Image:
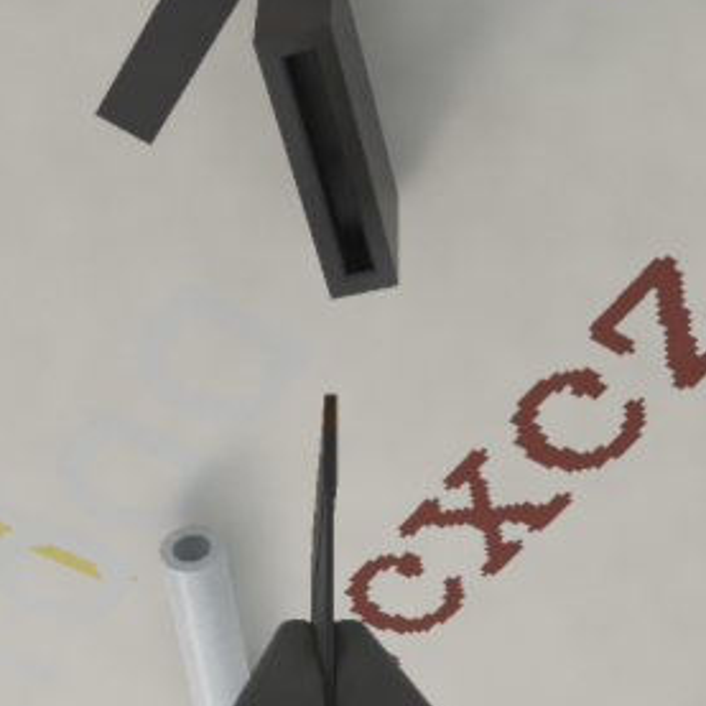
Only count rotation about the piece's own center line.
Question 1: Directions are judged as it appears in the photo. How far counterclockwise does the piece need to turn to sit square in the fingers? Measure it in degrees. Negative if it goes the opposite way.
2
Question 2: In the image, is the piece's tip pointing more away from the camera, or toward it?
Away
